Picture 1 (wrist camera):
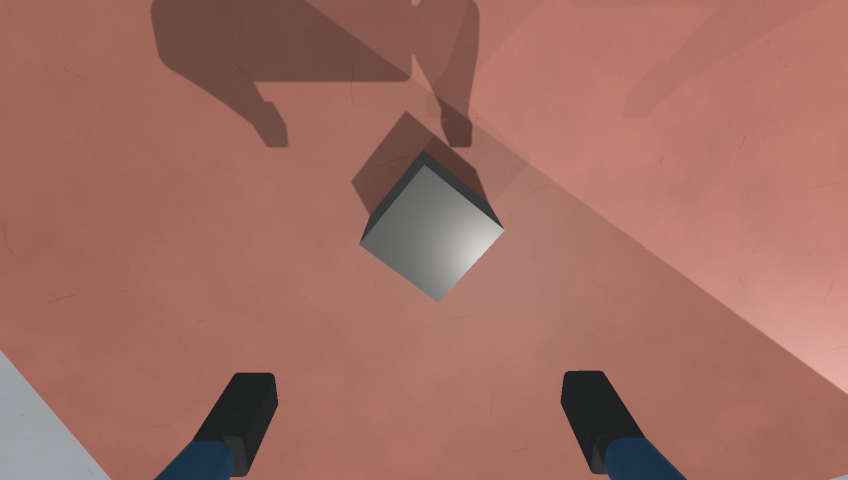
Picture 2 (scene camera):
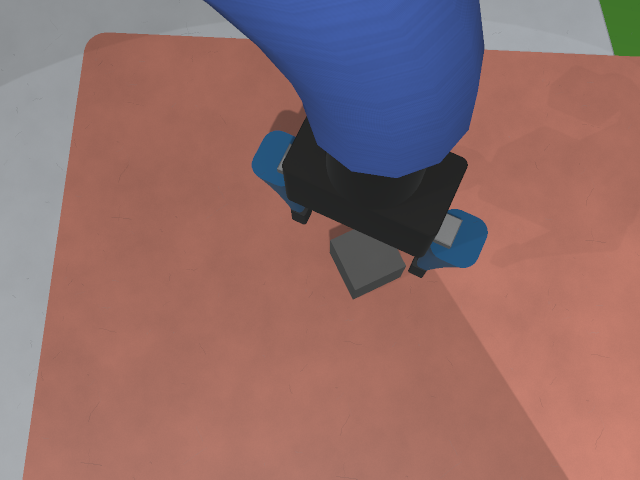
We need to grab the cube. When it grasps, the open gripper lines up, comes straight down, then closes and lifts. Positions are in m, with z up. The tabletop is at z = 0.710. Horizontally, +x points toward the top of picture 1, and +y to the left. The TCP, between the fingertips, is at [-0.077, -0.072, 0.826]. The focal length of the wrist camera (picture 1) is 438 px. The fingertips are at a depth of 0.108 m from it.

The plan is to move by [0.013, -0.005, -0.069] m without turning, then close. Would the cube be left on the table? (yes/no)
yes

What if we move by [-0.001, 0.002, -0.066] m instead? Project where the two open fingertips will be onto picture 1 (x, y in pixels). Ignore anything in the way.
[323, 279] and [503, 279]

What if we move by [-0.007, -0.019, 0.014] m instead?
[345, 454] and [661, 452]

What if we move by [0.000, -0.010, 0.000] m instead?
[316, 389] and [599, 387]

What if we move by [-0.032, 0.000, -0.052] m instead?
[328, 371] and [511, 370]

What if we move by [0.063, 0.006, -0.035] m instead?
[270, 112] and [526, 112]

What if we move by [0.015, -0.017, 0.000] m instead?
[344, 334] and [641, 332]

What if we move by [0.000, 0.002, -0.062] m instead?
[322, 282] and [506, 282]

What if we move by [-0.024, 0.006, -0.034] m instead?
[299, 381] and [507, 380]
